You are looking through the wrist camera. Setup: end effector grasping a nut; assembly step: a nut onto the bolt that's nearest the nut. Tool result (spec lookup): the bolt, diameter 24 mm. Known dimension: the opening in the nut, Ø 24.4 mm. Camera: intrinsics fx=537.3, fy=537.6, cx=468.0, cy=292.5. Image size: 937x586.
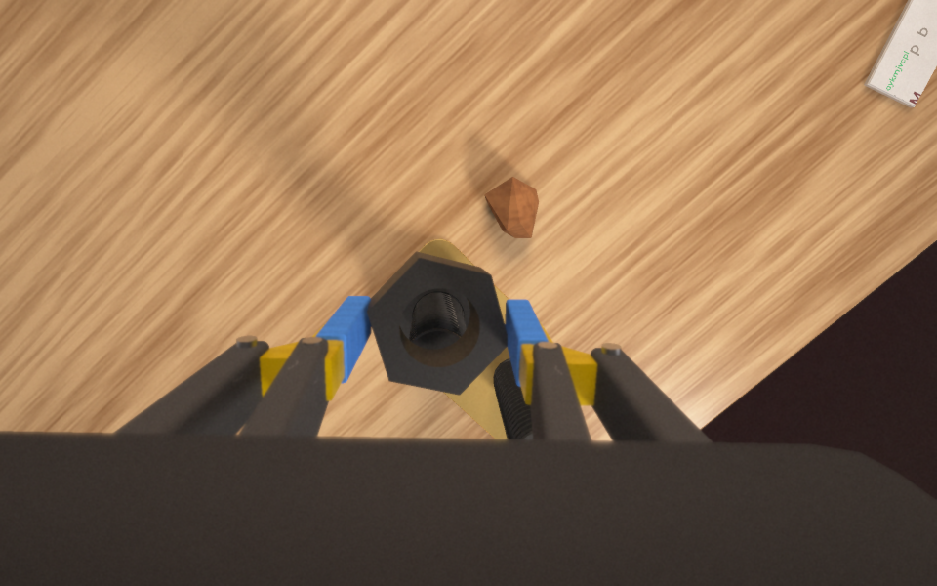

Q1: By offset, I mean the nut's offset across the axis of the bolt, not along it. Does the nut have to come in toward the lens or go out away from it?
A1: out
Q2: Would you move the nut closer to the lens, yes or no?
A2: No
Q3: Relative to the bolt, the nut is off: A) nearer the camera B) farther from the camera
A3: A
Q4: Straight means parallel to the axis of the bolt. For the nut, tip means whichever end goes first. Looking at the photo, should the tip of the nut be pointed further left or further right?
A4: It should be pointed further right.
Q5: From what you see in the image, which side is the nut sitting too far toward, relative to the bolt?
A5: The left
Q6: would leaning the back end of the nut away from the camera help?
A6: yes
